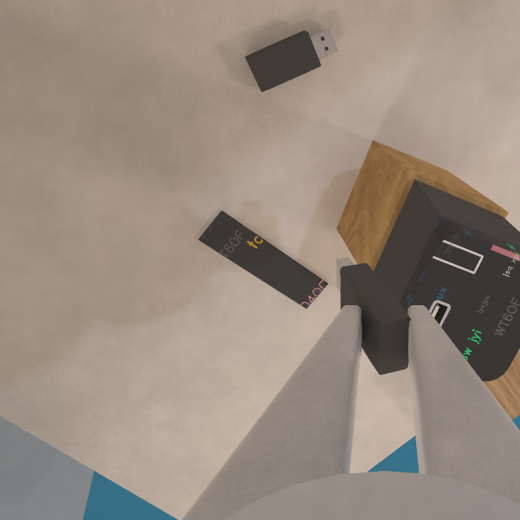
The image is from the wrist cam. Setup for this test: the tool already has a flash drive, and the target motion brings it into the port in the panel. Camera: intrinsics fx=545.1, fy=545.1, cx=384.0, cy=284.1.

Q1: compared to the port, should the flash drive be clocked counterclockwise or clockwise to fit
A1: clockwise
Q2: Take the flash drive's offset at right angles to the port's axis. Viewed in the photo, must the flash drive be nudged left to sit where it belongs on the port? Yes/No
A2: No
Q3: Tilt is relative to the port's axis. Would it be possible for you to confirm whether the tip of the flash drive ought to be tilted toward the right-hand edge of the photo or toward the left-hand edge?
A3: It ought to be tilted toward the right-hand edge.
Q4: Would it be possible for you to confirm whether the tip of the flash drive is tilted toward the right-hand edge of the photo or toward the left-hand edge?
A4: It is tilted toward the left-hand edge.
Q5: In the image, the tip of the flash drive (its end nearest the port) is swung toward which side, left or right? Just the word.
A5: left
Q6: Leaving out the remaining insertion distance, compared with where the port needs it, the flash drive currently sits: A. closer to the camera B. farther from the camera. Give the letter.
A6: A
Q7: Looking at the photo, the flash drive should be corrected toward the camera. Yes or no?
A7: No
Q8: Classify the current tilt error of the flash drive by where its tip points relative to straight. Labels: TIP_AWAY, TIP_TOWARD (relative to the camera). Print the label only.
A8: TIP_TOWARD
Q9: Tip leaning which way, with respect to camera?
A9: Toward the camera.
